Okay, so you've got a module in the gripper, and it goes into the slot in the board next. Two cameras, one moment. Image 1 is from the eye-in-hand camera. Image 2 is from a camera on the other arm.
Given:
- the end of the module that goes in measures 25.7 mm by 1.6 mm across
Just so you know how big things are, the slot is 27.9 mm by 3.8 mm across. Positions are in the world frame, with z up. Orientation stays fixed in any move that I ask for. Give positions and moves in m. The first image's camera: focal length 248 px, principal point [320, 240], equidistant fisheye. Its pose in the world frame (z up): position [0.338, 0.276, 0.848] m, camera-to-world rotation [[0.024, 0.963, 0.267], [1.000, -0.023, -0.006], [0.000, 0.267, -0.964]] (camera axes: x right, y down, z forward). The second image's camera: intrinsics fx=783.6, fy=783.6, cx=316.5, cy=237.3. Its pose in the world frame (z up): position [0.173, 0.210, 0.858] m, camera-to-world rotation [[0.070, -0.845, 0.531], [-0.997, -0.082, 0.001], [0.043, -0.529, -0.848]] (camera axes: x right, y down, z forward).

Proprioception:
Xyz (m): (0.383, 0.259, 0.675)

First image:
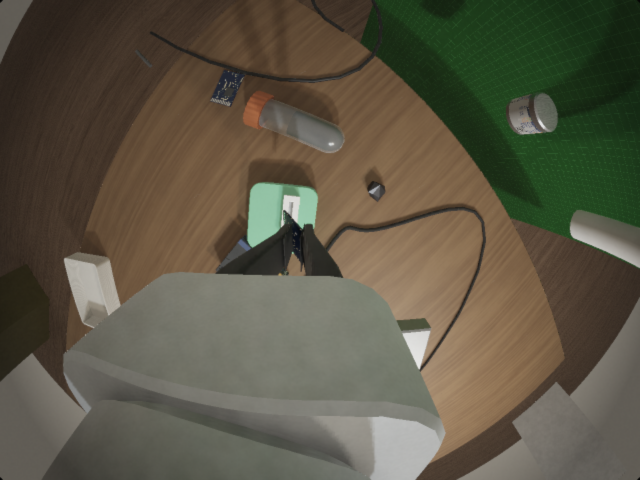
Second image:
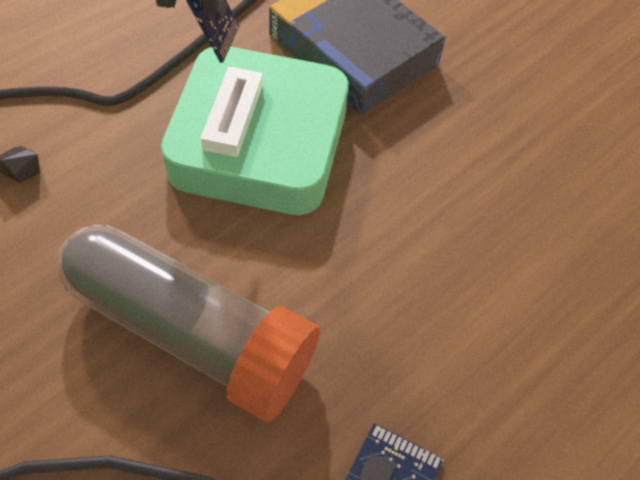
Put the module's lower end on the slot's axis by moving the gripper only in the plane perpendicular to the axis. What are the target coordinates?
(0.382, 0.260, 0.675)
